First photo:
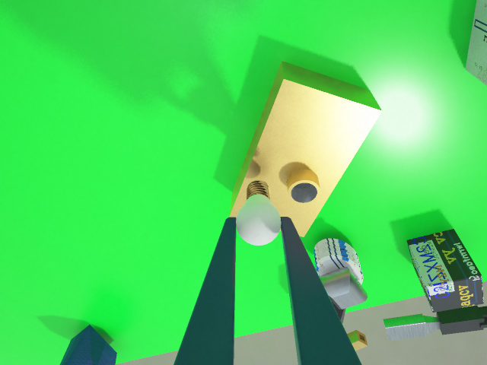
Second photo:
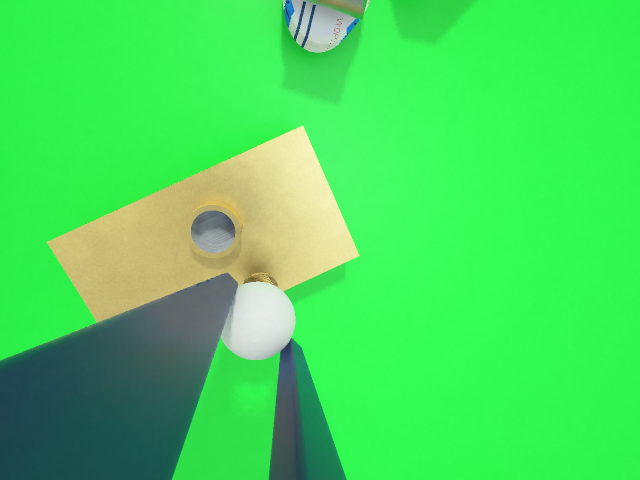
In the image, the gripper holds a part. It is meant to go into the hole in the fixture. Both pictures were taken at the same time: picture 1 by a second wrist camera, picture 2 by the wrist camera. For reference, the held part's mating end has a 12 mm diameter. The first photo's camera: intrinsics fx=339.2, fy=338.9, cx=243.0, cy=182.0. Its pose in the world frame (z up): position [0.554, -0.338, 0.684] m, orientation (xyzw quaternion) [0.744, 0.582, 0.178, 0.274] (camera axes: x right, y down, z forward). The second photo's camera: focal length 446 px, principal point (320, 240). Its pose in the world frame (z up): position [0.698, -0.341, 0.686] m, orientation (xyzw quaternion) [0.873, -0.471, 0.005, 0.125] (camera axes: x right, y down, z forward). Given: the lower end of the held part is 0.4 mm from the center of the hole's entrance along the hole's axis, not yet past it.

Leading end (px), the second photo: (260, 289)
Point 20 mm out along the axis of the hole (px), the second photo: (205, 246)
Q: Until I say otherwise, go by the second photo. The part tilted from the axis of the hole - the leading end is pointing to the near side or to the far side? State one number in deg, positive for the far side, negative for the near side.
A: -0.6
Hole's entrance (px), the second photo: (213, 231)
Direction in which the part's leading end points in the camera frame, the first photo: [0.03, -0.59, 0.80]
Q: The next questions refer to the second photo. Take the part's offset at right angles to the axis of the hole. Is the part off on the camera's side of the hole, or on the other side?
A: the other side
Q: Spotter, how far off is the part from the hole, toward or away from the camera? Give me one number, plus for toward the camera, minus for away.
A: -15.4 mm
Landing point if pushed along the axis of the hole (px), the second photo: (260, 289)
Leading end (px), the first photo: (258, 188)
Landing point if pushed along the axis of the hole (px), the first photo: (258, 188)
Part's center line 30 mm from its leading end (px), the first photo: (258, 230)
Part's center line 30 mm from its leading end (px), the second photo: (256, 328)
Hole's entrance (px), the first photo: (304, 193)
